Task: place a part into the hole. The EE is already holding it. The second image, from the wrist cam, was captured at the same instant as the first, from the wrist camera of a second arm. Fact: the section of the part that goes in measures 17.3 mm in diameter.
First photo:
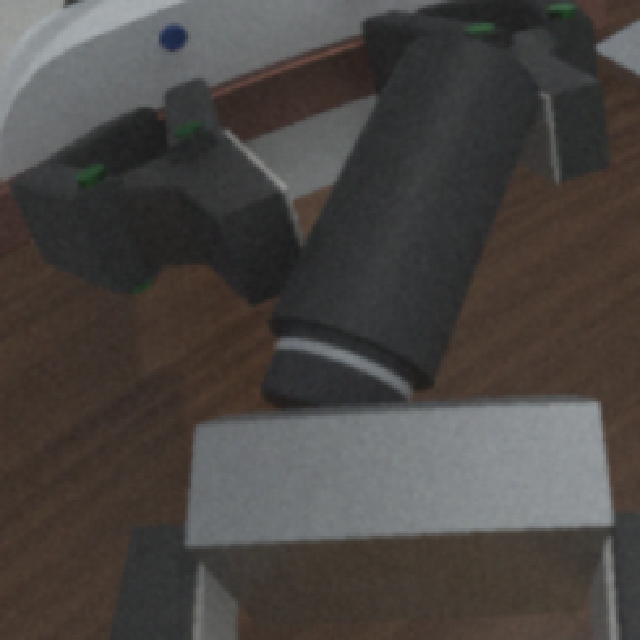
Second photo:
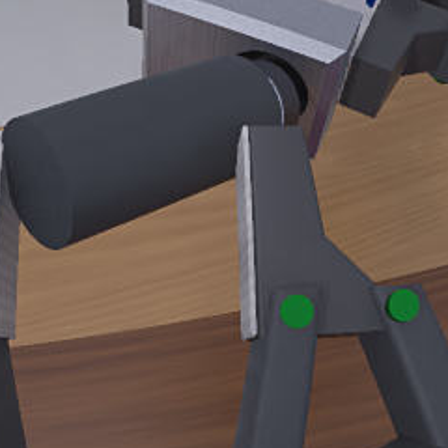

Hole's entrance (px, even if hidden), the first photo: (339, 454)
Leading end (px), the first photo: (324, 419)
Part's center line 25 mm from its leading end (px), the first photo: (399, 238)
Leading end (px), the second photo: (265, 103)
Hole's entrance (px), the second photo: (264, 88)
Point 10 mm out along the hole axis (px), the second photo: (246, 120)
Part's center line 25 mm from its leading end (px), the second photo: (169, 136)
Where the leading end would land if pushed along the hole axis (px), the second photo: (273, 89)
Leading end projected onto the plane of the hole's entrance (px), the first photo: (323, 453)
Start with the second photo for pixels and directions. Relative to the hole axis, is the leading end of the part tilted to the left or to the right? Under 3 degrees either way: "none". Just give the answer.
Right
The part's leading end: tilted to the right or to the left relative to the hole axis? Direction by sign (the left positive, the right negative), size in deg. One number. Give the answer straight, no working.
-26
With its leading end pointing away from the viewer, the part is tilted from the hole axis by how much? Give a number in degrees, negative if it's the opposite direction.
10
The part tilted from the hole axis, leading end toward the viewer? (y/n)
No
